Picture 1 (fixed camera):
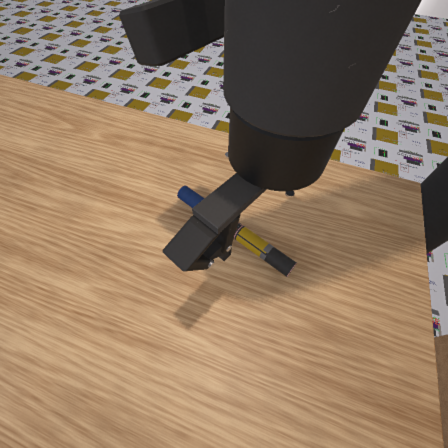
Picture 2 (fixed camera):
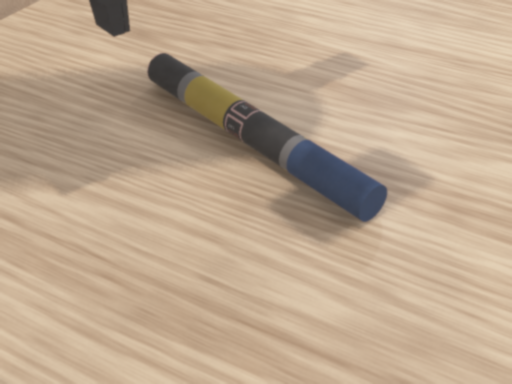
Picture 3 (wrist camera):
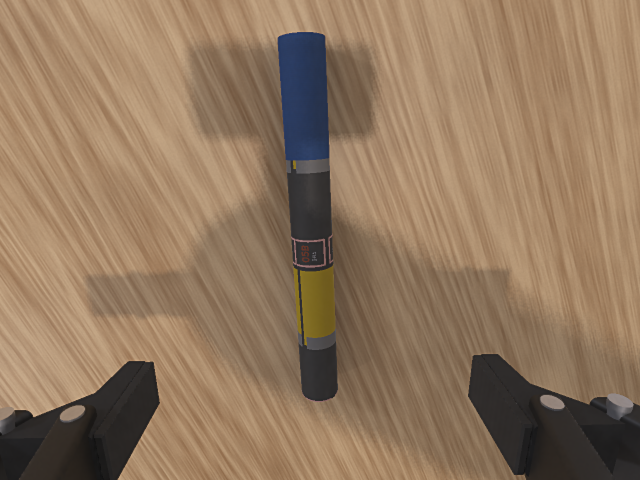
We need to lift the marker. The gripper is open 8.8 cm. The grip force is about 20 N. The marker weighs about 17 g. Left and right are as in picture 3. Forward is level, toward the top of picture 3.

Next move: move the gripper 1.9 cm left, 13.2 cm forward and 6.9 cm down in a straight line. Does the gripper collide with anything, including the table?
Yes
